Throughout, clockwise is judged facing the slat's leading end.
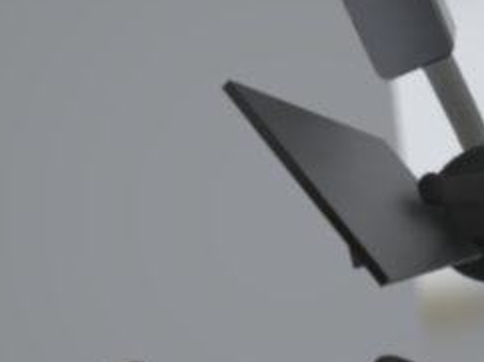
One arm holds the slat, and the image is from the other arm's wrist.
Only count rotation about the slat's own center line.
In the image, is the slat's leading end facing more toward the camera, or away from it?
toward
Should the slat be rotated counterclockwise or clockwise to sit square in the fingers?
clockwise
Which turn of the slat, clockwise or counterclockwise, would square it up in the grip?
clockwise
